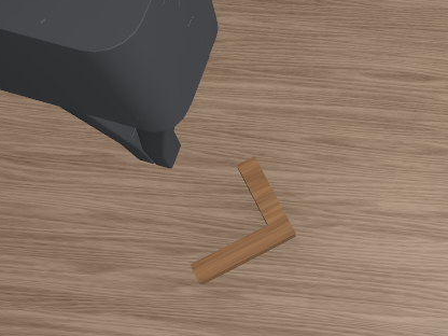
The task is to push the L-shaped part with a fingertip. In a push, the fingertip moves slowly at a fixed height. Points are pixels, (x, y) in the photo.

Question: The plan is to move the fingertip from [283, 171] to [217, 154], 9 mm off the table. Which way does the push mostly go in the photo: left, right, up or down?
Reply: left

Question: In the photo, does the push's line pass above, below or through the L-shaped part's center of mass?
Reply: Above it

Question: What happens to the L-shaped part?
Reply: It slides, and turns counterclockwise by about 20° (seen from above).
